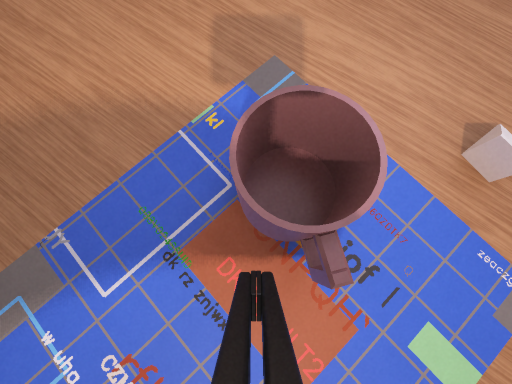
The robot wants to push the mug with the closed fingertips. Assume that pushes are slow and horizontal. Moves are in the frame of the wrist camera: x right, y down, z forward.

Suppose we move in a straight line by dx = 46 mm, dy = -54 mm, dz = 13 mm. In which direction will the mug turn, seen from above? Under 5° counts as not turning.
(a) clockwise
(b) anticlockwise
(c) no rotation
b

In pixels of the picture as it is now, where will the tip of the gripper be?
[337, 178]

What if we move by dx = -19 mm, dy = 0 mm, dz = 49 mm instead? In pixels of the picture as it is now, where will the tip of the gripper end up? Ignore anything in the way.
[229, 258]

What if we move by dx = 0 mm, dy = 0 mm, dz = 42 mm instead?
[256, 260]

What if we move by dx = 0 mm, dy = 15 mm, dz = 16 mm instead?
[256, 299]

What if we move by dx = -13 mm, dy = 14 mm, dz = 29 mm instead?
[235, 288]
